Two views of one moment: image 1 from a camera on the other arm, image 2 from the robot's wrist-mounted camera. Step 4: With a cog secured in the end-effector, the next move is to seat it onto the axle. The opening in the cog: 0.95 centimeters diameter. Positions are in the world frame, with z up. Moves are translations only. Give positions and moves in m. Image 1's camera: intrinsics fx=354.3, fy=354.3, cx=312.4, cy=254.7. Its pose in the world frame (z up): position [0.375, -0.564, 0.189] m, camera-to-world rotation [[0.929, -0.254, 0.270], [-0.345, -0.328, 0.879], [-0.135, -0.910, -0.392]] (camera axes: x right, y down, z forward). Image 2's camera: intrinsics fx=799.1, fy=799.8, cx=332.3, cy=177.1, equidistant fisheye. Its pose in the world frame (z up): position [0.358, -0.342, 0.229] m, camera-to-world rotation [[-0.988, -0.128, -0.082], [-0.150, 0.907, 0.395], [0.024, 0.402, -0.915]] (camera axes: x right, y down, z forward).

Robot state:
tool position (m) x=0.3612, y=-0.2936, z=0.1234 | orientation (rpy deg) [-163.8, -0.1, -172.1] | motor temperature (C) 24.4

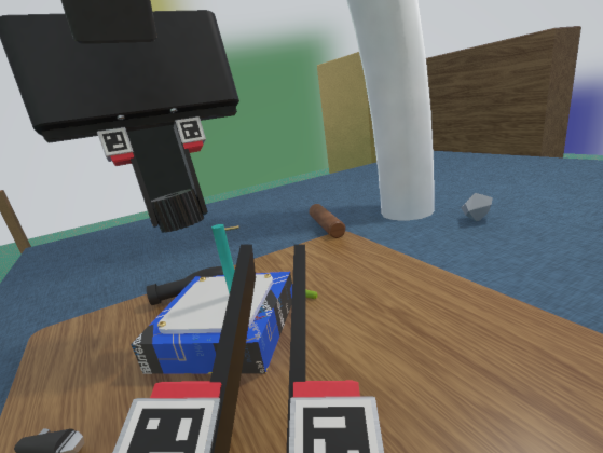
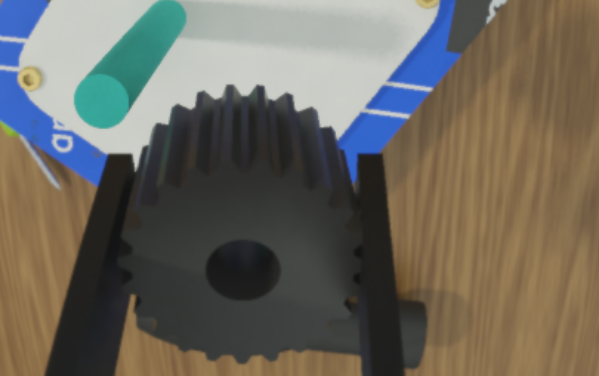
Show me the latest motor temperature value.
24.4 C
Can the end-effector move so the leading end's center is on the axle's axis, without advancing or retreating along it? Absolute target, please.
x=0.3845, y=-0.3017, z=0.1234
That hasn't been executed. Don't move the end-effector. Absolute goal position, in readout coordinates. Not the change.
x=0.3612, y=-0.2936, z=0.1234
